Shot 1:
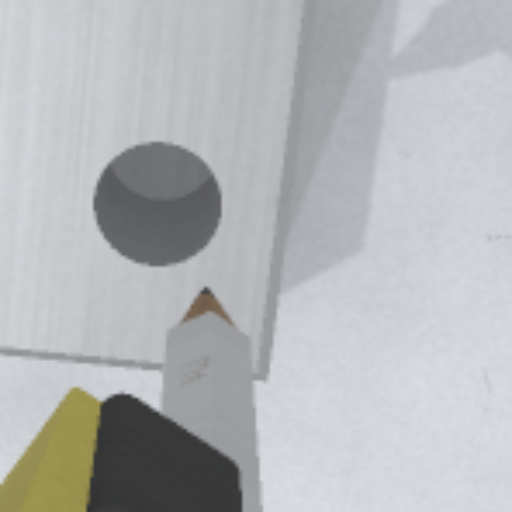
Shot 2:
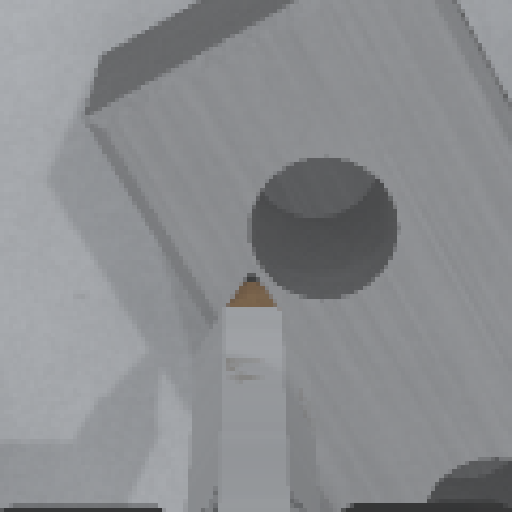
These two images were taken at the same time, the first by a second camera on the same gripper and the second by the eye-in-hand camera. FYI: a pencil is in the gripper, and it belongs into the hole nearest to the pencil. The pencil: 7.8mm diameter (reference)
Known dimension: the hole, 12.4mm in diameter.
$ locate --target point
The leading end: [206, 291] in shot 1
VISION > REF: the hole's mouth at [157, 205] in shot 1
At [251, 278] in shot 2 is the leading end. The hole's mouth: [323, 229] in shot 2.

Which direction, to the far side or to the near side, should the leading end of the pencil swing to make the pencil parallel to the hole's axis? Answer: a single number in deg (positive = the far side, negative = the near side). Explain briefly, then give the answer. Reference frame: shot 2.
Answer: If it were straight, the pencil would be seen about 18° from end-on
It's seen about 18° from end-on
Its tail end leans 18 - 18 = 0°
Final answer: 0

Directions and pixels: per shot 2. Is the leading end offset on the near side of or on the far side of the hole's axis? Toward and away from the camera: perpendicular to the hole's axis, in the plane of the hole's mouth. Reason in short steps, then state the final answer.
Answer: Shot 2: leading end at [251, 278], hole at [323, 229]
Shot 1: leading end at [206, 291], hole at [157, 205]
Let g be the gap along the axis, d the offset away from shot 2's camera, and s the offset to the right in shot 2
s ≈ -6.0 mm
In shot 2 it looks 3.2 mm out along the axis: 0.29 g + 0.96 d + 0.05 s = 3.2
In shot 1 it looks 7.3 mm out along the axis: 0.27 g - 0.86 d - 0.44 s = 7.3
Solving: g = 14.7 mm, d = -0.8 mm
Final answer: near side

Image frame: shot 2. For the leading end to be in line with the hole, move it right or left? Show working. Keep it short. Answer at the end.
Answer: Leading end at [251, 278], hole at [323, 229]
Gap along the axis ≈ 14.8 mm
Pushed straight in, it lands at [251, 223]
Its miss has a component of 71.9 px left
Scale that way ≈ 12.06 px/mm
Offset = 71.9 / 12.06 = 6.0 mm
Final answer: right
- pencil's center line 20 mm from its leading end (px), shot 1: [206, 369]
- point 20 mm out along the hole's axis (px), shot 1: [152, 267]
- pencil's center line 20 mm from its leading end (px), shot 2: [252, 369]
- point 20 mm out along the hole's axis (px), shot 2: [332, 306]
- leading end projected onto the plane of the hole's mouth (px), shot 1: [205, 243]
